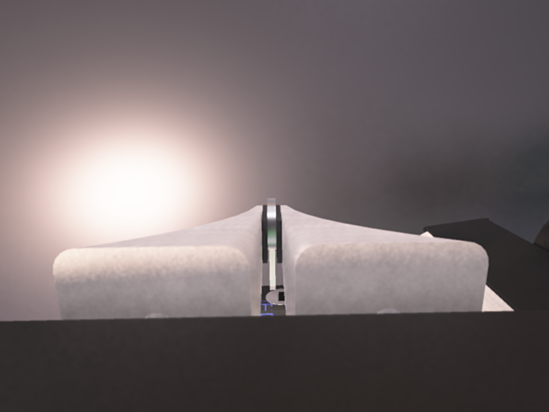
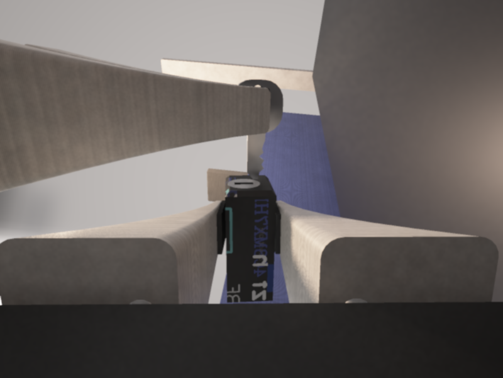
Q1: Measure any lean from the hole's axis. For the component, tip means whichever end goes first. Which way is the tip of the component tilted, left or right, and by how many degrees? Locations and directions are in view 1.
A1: Left, 3 degrees

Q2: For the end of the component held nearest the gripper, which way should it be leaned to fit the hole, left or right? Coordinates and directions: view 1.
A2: left

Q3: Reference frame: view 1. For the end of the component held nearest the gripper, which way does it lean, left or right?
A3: right

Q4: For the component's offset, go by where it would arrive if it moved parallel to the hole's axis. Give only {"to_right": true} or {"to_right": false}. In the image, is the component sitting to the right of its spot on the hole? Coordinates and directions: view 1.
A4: {"to_right": false}

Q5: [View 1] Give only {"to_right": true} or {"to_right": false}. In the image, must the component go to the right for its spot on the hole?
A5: {"to_right": true}

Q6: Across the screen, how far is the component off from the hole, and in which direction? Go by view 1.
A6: 3.5 mm to the left

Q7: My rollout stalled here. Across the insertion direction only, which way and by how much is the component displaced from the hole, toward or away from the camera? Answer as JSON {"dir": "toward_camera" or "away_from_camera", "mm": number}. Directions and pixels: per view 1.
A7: {"dir": "away_from_camera", "mm": 5.2}

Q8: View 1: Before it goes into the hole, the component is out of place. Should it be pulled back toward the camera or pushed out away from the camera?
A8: Pulled back
